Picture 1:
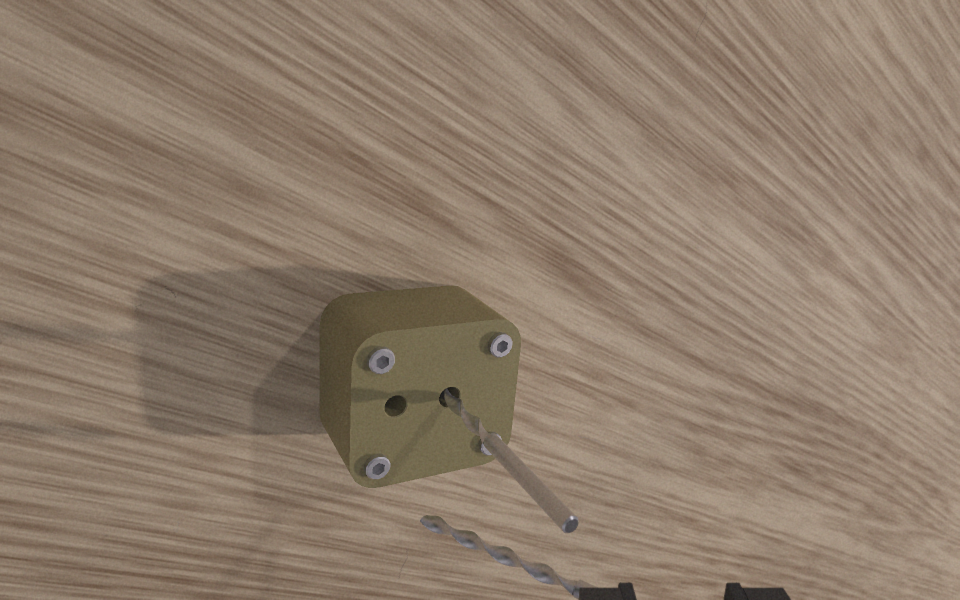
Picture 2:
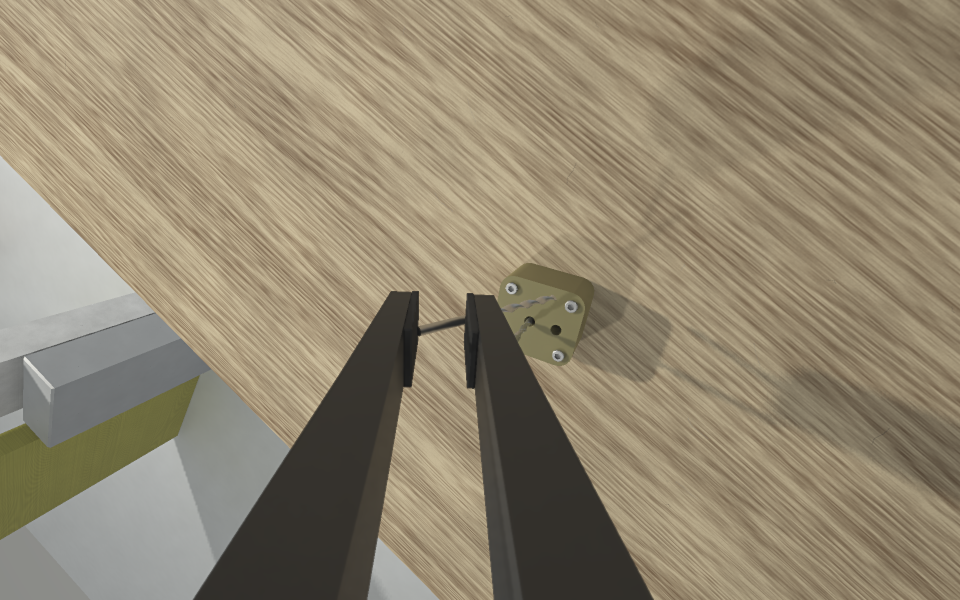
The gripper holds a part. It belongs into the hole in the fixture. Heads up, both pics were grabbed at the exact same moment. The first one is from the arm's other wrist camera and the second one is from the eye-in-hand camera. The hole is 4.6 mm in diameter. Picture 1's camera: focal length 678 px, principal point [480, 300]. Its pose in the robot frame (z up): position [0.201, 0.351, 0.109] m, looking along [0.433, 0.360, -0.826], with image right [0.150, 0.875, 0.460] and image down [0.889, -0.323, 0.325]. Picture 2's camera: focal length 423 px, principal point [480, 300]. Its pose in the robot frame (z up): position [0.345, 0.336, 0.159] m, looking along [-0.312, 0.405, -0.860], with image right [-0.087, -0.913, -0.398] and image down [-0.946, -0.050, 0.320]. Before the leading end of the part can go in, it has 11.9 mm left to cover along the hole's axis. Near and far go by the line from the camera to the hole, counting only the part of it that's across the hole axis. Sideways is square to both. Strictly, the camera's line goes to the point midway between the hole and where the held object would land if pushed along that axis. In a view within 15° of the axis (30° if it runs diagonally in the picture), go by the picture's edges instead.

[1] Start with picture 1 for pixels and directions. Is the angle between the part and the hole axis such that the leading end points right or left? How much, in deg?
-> 26 degrees left

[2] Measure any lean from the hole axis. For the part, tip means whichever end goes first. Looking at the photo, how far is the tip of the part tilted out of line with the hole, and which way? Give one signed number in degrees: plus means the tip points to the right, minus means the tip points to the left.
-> -26°

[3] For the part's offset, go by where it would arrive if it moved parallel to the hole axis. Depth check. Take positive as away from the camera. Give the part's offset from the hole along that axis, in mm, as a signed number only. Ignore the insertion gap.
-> +16.9

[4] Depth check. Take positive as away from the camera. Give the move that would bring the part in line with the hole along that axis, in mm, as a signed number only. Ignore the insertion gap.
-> -16.9
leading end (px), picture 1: [424, 518]
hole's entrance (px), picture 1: [395, 406]
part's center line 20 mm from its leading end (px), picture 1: [514, 559]
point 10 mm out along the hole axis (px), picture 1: [415, 431]
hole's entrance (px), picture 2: [556, 330]
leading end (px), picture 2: [553, 297]
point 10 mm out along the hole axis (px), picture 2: [549, 339]
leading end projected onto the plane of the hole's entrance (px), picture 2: [561, 288]
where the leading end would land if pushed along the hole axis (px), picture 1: [401, 484]

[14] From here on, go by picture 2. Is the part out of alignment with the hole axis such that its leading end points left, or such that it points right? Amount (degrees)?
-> 29 degrees right

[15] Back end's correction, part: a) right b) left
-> a

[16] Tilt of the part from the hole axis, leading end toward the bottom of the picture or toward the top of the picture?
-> down

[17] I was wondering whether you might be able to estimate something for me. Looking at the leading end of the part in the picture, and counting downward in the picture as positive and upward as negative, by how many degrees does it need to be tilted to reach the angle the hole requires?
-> -2°
